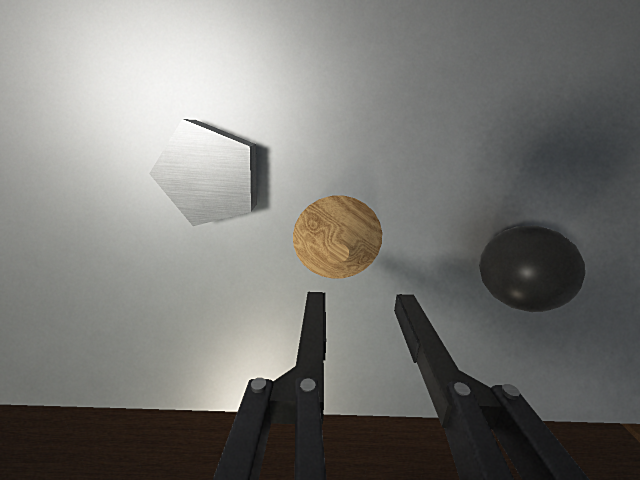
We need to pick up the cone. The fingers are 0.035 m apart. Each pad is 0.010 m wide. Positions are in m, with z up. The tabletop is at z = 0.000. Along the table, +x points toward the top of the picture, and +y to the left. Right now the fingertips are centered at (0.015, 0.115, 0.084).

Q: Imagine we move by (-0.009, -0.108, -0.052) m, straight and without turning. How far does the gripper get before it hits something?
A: About 0.083 m

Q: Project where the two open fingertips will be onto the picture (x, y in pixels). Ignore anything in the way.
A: (484, 267) and (536, 269)

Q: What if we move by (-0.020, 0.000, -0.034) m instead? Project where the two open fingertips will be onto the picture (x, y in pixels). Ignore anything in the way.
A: (324, 296) and (379, 298)

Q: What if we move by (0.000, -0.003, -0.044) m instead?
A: (329, 261) and (384, 263)

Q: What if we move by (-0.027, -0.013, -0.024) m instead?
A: (345, 316) and (403, 317)

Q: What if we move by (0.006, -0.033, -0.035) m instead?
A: (379, 258) and (437, 260)
